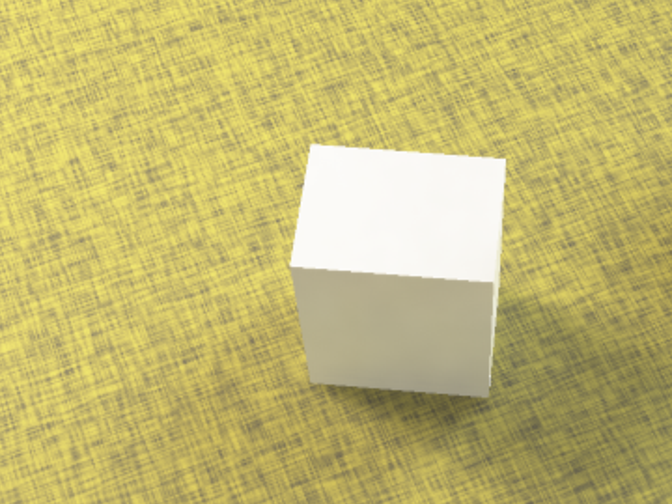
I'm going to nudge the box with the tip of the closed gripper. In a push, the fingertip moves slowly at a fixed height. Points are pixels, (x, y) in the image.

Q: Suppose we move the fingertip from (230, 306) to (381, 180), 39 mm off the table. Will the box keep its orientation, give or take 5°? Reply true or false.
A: false
